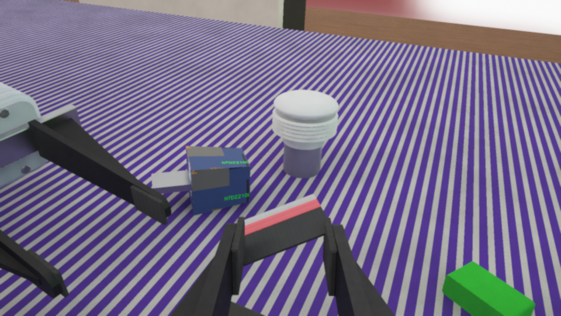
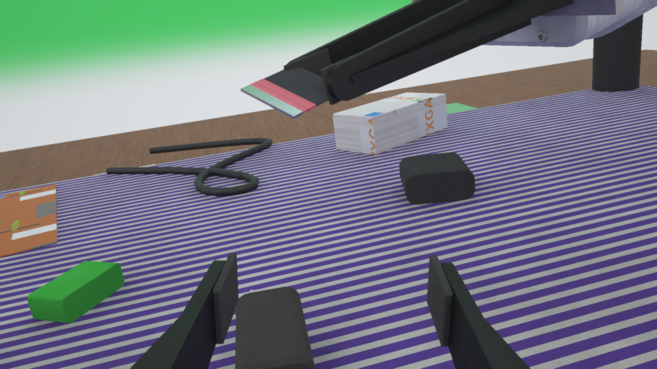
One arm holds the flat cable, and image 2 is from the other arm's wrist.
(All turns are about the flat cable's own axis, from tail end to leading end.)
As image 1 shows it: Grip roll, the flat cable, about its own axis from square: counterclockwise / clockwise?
Counterclockwise

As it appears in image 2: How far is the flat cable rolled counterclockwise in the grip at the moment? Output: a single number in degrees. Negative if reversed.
-19

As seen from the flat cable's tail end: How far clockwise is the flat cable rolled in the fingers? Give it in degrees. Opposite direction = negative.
-19
